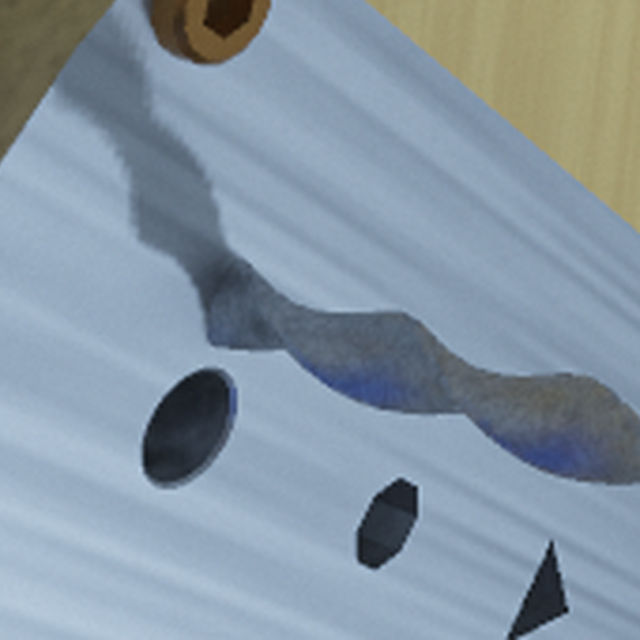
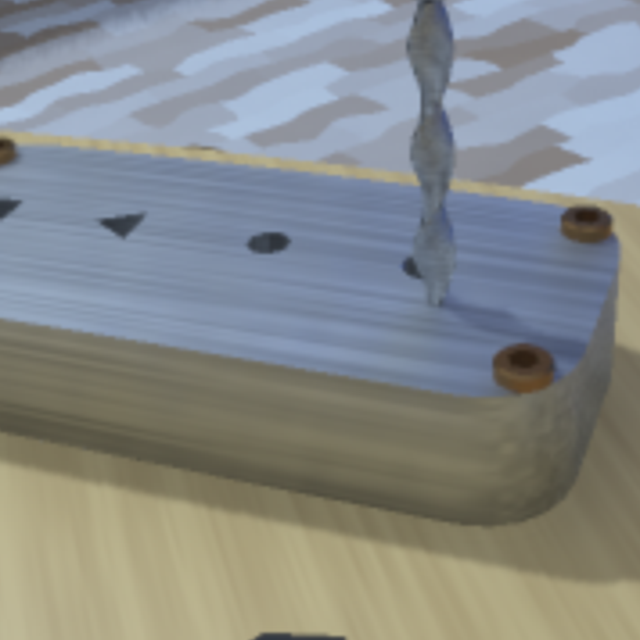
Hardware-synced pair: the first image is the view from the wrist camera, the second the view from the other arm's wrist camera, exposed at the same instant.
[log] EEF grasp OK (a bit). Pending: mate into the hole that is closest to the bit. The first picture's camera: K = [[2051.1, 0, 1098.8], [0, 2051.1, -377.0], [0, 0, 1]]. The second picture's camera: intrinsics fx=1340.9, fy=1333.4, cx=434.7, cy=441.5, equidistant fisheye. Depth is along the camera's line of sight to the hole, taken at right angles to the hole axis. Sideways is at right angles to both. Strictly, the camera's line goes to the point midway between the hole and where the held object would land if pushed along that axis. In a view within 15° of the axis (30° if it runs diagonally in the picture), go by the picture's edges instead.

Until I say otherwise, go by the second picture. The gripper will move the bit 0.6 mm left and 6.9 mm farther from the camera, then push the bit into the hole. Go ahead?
Yes. It's already straight, so go ahead.
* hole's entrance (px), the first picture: (190, 427)
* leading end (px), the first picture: (227, 301)
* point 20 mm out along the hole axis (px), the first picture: (470, 539)
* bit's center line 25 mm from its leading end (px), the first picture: (583, 429)
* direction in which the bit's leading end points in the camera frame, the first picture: [-0.91, -0.13, 0.40]
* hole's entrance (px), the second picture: (428, 265)
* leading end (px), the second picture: (434, 295)
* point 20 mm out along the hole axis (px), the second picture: (425, 116)
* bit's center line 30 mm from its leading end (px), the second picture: (430, 57)
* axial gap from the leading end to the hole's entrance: 0.2 mm
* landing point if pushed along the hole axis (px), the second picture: (434, 296)
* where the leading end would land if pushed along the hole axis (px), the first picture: (225, 300)
